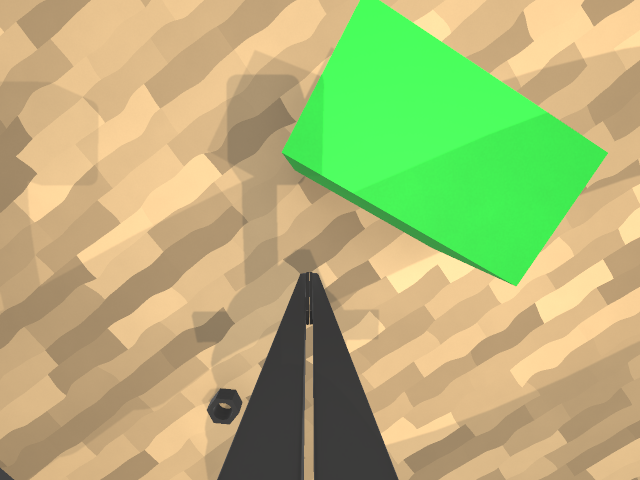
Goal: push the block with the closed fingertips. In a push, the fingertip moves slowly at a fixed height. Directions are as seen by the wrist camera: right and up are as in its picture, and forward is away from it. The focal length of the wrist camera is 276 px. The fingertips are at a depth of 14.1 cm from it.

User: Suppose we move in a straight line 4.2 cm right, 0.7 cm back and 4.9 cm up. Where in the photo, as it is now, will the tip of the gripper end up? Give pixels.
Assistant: [394, 180]

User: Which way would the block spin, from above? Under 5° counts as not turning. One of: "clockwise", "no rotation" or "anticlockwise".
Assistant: no rotation
